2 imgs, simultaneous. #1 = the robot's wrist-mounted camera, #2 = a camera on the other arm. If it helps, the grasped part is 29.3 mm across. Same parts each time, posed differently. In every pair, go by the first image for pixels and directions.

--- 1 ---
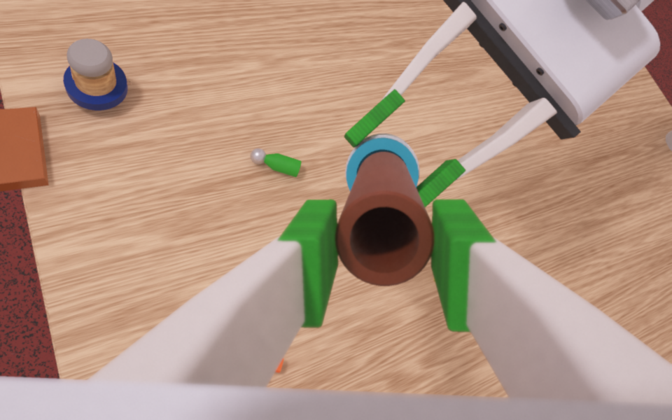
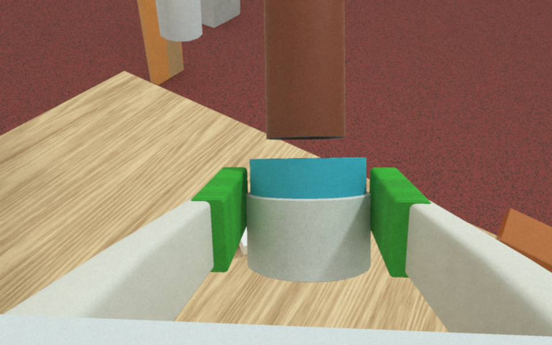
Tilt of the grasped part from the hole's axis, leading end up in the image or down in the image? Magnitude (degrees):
0.0°

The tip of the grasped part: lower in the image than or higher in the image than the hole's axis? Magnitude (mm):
0 mm

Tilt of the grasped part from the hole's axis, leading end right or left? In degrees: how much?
left, 0.2°

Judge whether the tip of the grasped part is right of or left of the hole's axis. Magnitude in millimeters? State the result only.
right, 1 mm

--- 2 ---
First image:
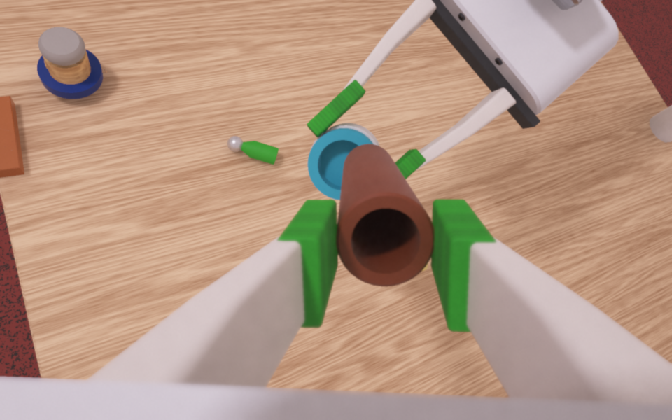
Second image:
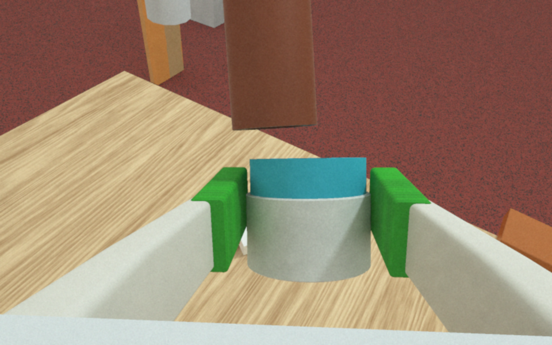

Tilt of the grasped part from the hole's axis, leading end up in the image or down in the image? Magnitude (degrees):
down, 0.1°

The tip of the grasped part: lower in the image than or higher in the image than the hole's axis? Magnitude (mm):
0 mm

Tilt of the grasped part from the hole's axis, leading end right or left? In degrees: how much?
left, 4.0°

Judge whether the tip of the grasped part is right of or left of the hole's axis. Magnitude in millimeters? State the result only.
right, 16 mm

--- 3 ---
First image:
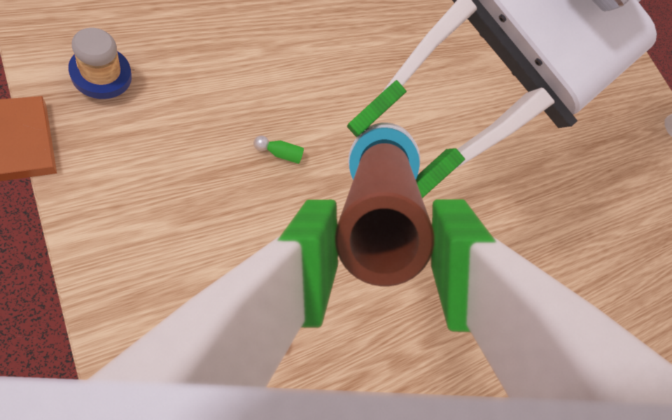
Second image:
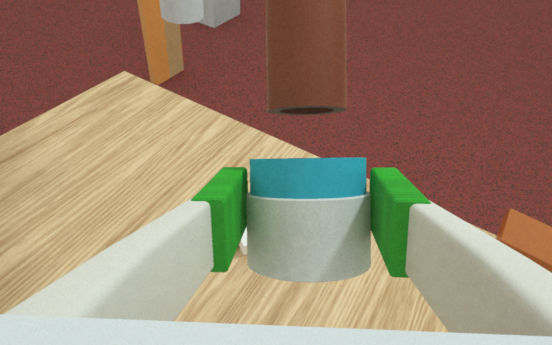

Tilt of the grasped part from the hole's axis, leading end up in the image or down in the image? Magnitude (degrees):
0.0°

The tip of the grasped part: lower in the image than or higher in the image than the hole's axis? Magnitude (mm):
0 mm

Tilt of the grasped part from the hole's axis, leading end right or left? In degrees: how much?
0.0°

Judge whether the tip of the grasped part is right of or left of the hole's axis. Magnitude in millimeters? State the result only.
0 mm

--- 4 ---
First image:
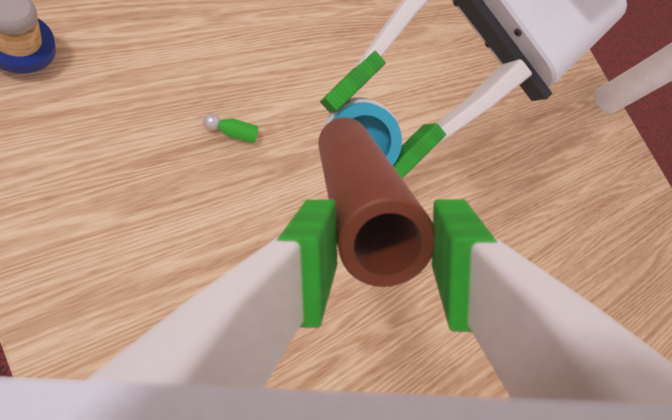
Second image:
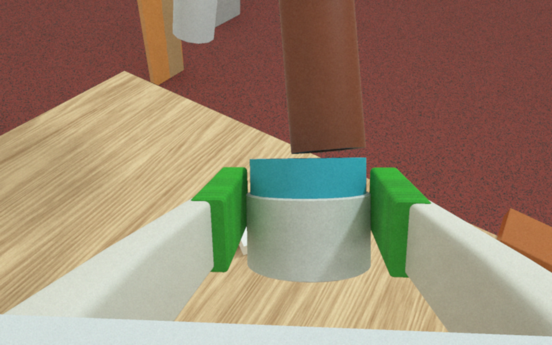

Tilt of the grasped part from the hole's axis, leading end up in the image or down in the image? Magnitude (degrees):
up, 4.0°

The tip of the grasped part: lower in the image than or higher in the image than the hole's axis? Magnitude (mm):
0 mm

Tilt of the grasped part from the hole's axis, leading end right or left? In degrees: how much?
left, 1.6°

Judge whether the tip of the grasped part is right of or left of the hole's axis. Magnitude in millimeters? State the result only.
left, 12 mm

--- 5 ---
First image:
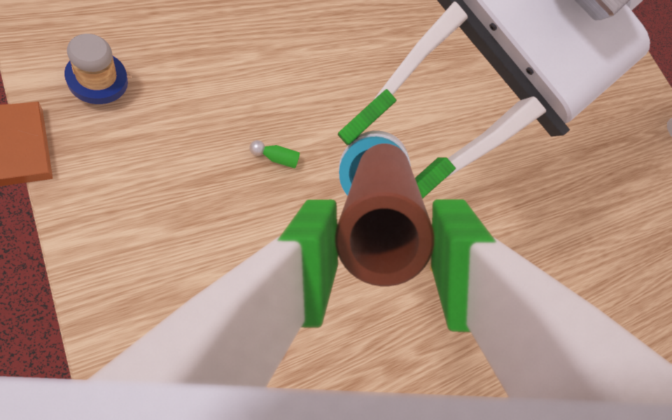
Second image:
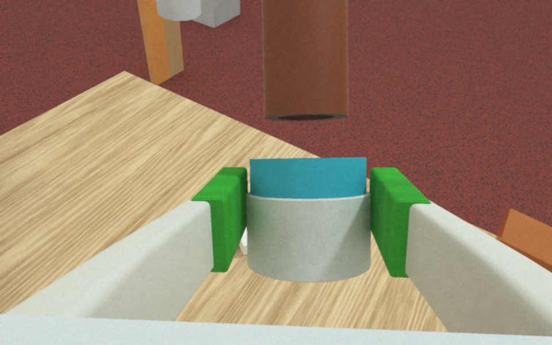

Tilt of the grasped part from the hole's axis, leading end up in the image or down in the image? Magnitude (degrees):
down, 0.3°

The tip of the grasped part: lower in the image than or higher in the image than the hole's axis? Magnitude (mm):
higher, 5 mm

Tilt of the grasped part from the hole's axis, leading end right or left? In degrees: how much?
left, 0.7°

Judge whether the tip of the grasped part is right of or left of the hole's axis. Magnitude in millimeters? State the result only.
right, 6 mm
